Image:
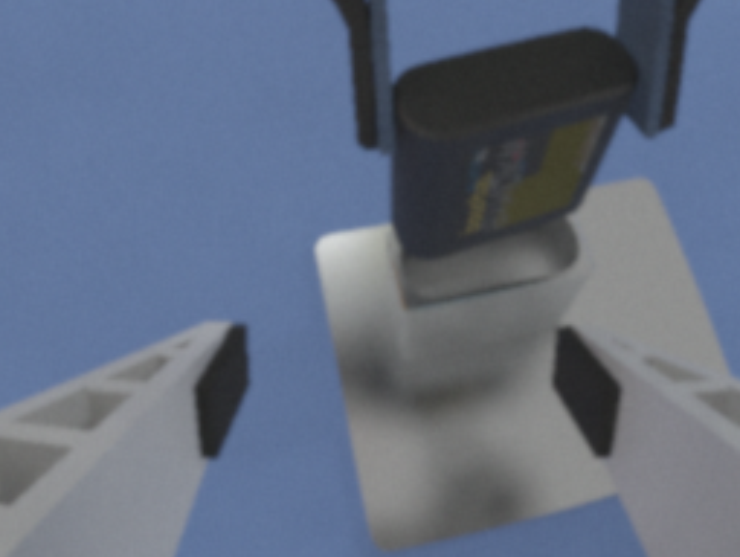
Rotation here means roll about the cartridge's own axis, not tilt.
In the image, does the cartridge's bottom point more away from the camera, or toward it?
Away
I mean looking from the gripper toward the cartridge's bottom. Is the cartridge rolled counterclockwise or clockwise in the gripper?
Counterclockwise
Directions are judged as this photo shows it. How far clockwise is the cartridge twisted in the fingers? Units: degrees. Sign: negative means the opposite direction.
-15
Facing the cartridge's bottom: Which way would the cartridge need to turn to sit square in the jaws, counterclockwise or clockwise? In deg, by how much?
Counterclockwise, 15 degrees
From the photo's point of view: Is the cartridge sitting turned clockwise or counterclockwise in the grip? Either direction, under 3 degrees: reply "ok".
Counterclockwise
